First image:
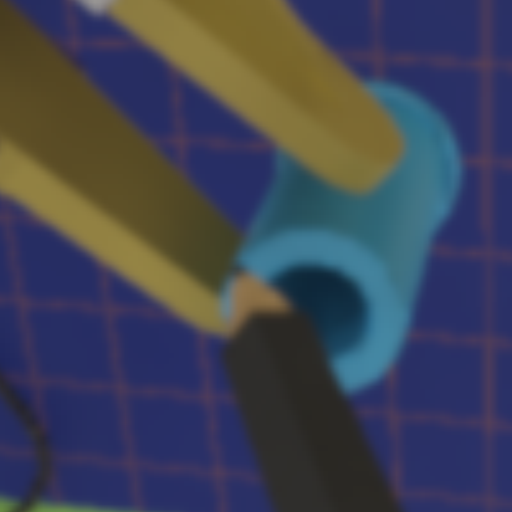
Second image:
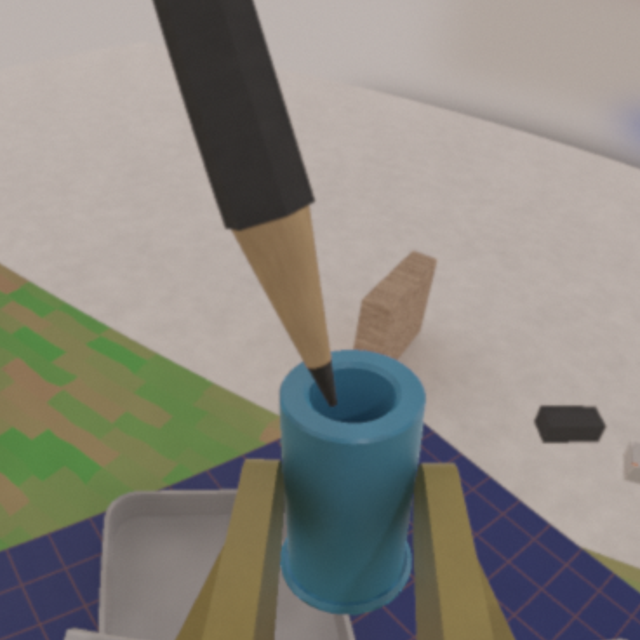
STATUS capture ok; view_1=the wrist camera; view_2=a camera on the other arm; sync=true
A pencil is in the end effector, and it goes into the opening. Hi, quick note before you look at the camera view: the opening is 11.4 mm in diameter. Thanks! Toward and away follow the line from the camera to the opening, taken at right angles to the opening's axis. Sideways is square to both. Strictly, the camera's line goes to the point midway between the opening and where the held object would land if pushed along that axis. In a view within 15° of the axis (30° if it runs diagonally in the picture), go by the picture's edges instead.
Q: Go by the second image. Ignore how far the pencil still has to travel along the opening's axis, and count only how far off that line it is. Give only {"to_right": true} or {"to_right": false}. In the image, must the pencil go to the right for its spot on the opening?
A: {"to_right": true}
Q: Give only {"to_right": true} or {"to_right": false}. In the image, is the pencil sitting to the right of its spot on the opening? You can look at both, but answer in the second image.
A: {"to_right": false}
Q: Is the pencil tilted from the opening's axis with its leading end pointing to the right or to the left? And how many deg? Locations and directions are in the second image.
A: 18 degrees right
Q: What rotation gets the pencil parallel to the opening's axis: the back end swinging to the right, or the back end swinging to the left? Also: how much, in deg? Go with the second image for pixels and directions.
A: 18 degrees right
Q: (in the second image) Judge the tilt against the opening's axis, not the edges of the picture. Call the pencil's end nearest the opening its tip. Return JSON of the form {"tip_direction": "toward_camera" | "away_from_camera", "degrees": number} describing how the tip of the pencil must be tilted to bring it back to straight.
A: {"tip_direction": "away_from_camera", "degrees": 12}
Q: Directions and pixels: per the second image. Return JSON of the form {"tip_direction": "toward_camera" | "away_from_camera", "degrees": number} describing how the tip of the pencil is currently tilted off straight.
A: {"tip_direction": "toward_camera", "degrees": 12}
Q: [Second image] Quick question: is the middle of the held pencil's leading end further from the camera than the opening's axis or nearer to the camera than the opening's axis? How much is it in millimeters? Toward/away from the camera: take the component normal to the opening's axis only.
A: 9.9 mm nearer
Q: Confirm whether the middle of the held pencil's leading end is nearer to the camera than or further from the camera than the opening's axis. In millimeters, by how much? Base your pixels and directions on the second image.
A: 9.9 mm nearer
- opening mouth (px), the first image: (313, 316)
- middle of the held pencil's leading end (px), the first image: (238, 268)
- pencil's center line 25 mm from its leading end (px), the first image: (279, 368)
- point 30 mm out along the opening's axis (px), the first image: (255, 478)
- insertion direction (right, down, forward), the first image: [0.01, -0.53, 0.85]
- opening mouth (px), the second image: (352, 390)
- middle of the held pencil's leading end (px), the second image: (333, 404)
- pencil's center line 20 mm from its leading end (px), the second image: (275, 234)
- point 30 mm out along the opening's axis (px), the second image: (360, 165)
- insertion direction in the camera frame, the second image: [-0.02, 0.88, 0.47]
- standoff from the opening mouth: 5.9 mm
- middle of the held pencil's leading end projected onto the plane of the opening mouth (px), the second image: (332, 443)
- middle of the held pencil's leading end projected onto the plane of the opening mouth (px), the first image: (251, 241)
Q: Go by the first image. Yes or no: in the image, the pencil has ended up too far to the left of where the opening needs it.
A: Yes
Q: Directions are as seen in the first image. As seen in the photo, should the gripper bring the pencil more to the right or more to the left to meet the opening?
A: It should bring it more to the right.
